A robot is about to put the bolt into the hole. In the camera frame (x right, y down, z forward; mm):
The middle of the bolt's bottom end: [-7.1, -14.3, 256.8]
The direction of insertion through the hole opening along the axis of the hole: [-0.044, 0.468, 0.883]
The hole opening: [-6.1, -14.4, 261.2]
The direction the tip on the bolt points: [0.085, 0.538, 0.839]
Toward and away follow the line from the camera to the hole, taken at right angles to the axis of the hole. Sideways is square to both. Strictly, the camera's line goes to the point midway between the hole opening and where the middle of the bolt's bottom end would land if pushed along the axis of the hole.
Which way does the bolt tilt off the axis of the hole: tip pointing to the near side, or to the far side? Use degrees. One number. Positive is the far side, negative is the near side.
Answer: -5
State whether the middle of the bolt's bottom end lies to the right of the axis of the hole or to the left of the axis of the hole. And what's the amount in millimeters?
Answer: Left, 1.2 mm
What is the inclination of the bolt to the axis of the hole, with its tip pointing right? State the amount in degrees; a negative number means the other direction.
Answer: 7
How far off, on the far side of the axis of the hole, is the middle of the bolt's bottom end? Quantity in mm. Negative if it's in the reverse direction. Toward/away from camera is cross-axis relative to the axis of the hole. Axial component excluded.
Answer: -2.2
